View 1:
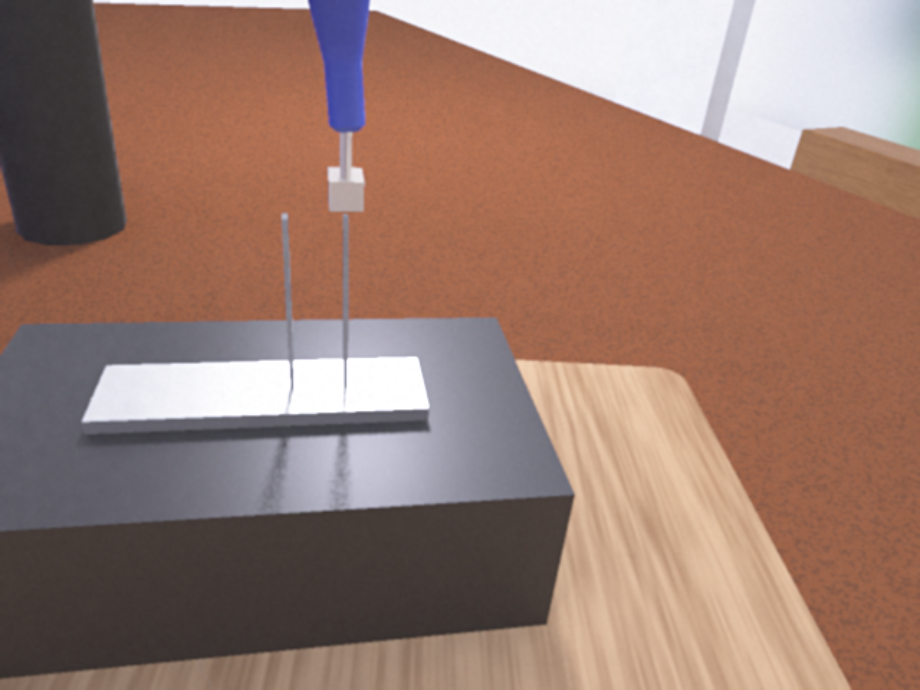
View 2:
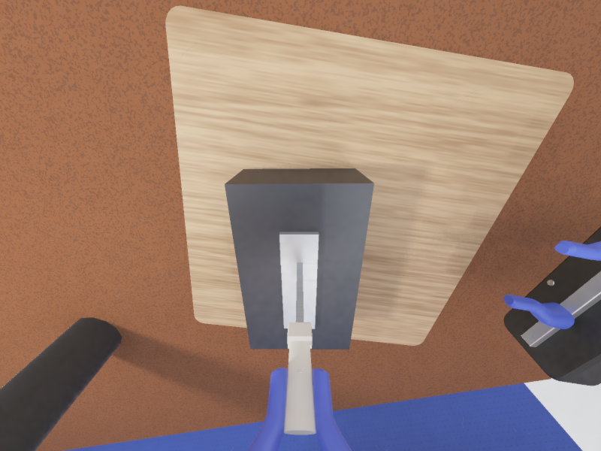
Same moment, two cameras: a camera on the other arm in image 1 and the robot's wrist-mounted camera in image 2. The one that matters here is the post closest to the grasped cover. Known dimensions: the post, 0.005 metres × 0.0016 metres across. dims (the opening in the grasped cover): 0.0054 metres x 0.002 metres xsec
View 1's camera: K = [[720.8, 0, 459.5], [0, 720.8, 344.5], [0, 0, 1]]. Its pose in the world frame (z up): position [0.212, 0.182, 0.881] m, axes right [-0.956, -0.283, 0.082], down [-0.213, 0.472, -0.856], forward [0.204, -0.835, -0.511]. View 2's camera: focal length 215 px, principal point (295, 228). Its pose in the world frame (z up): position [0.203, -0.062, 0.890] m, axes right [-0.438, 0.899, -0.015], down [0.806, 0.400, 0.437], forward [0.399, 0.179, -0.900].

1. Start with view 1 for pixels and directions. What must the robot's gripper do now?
It's lined up and straight, so push it straight on.

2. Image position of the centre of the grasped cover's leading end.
(345, 204)

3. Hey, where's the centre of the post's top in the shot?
(345, 217)

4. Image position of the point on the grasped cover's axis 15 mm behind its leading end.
(345, 156)

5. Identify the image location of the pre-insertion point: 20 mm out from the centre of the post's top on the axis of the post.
(345, 153)

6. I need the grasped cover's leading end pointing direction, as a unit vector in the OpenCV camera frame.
[-0.08, 0.86, 0.51]

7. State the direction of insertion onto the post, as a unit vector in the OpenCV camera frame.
[-0.08, 0.86, 0.51]

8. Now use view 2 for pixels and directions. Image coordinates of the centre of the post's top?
(299, 322)

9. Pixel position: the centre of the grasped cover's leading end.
(299, 328)

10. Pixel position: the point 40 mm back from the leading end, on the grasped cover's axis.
(299, 408)

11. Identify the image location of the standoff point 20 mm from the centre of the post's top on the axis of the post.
(299, 354)

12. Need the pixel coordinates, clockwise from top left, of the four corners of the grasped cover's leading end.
(288, 322), (311, 322), (311, 334), (288, 334)

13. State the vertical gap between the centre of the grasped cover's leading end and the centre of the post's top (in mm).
4.1 mm

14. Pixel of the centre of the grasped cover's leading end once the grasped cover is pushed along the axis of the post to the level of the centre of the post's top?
(299, 322)

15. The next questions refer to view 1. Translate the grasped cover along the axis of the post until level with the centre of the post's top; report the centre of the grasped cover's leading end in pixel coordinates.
(345, 216)

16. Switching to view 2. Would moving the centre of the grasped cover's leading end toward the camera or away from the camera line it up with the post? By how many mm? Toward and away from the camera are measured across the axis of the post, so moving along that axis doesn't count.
away, 0.1 mm
